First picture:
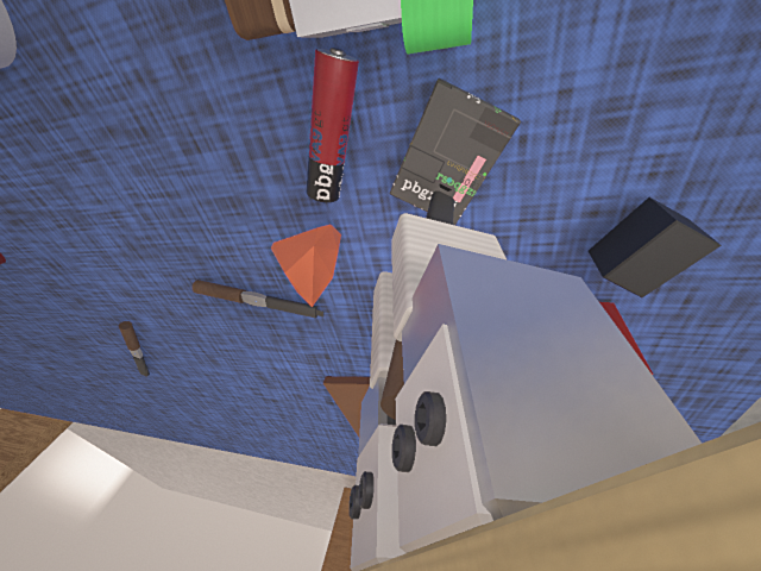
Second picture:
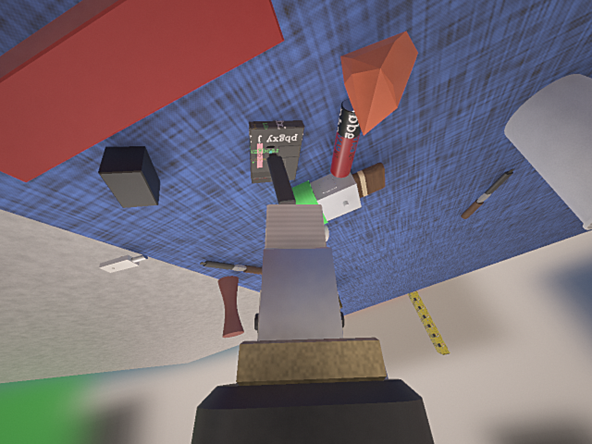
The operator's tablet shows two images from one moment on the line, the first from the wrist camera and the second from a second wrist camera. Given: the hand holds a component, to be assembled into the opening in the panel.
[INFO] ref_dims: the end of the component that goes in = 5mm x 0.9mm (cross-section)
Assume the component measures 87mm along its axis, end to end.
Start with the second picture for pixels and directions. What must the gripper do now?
It's lined up and straight, so guide it straight in.
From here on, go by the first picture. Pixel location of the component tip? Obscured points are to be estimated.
[443, 194]
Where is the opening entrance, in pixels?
[444, 188]
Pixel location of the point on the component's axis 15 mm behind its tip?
[440, 211]
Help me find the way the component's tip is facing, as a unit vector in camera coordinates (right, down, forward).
[0.22, -0.62, 0.75]
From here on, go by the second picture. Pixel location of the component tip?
[272, 153]
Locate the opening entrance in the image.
[270, 146]
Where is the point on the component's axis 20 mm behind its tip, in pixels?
[280, 178]
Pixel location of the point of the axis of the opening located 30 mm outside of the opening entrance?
[281, 183]
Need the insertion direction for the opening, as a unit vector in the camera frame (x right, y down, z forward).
[-0.25, -0.81, 0.53]
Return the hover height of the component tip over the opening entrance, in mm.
6.1 mm
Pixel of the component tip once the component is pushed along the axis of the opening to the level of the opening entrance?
[270, 146]
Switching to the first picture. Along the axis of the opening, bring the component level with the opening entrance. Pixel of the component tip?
[444, 188]
